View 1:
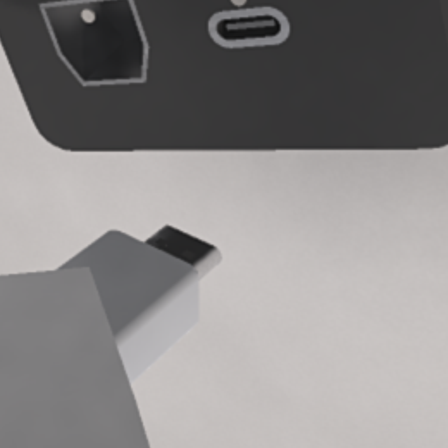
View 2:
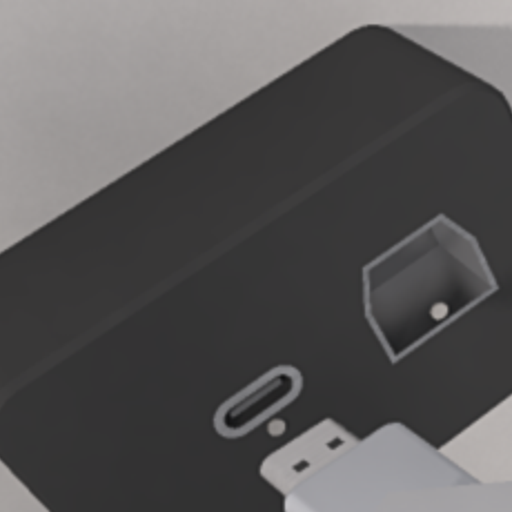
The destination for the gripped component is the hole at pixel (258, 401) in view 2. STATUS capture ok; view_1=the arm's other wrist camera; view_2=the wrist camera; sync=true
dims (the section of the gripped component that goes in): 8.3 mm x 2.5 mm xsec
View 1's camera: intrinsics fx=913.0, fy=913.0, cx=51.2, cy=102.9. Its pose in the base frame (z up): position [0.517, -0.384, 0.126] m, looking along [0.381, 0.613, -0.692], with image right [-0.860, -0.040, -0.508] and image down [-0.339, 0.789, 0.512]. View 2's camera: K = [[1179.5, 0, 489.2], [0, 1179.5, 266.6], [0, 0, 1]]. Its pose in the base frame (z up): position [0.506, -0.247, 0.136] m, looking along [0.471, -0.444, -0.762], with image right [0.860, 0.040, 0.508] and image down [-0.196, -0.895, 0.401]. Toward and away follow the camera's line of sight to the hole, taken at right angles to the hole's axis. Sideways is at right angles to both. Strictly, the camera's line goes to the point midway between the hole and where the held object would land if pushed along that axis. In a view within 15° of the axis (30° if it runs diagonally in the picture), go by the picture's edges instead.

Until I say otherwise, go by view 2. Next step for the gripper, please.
Swing the gripped component's rear end 10° left and 8° closer to the camera, pivoting on its tip. Turn it 15° counterclockwise, as seen from its rear end. Shift the gripped component 13.8 mm farther from the camera. Then slide it straight in.
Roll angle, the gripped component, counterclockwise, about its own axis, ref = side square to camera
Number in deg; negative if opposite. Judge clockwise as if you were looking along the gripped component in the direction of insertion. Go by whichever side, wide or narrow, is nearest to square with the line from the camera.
-26
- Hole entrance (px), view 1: (247, 27)
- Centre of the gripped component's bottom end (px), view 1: (192, 243)
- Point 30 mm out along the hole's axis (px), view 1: (146, 156)
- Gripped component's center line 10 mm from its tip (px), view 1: (137, 287)
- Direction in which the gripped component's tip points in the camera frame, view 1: [0.69, -0.39, 0.61]
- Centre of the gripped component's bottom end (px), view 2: (298, 446)
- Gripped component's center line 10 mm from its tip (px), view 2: (368, 504)
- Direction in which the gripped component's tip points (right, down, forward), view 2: [-0.69, -0.38, 0.62]
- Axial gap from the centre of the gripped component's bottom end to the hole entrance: 26.9 mm
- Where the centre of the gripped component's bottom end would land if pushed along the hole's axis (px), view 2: (200, 315)
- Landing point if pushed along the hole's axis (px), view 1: (272, 119)
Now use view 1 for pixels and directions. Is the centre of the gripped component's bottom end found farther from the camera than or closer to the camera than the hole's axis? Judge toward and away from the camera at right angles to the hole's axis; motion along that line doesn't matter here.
Farther
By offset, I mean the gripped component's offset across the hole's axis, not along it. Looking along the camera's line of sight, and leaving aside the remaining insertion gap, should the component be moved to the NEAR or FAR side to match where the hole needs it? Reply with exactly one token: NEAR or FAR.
NEAR
